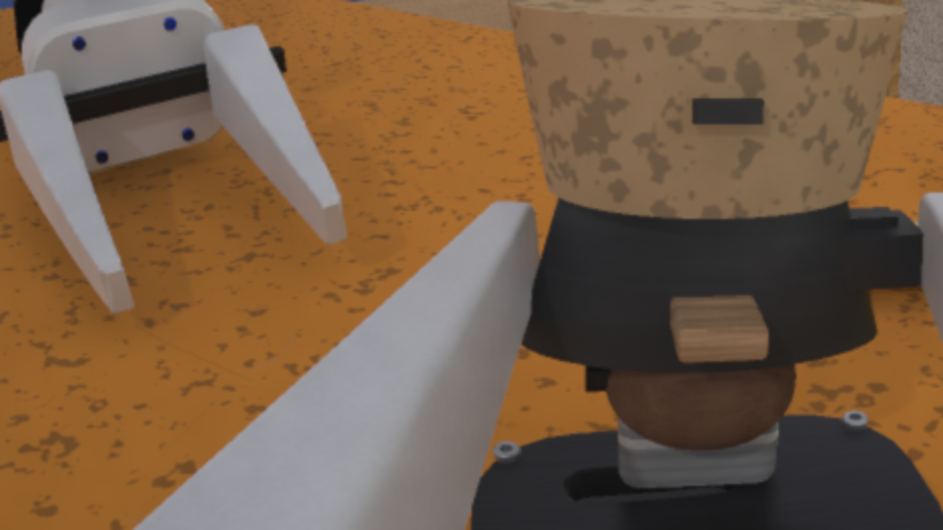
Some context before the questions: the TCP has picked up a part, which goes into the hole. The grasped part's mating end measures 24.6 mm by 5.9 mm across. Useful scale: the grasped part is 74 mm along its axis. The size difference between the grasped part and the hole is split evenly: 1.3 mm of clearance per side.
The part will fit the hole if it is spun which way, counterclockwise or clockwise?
counterclockwise
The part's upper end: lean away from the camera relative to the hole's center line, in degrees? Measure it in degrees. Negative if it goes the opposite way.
4.1
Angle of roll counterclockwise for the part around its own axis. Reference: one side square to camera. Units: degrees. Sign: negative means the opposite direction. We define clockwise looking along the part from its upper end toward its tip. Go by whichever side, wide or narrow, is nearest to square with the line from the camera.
7.8
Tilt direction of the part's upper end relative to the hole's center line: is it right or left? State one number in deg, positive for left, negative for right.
-1.2
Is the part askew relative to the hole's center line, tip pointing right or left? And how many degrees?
left, 1.2 degrees
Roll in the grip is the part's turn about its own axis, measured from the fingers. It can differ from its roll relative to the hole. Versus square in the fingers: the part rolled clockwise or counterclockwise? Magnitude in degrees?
counterclockwise, 8.2 degrees
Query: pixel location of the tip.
(697, 475)
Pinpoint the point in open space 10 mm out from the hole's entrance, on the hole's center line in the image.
(650, 431)
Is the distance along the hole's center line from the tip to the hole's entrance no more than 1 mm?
yes
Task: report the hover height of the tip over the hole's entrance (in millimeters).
1 mm
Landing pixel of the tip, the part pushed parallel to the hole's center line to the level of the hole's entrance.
(697, 479)
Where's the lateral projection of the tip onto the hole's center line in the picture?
(652, 477)
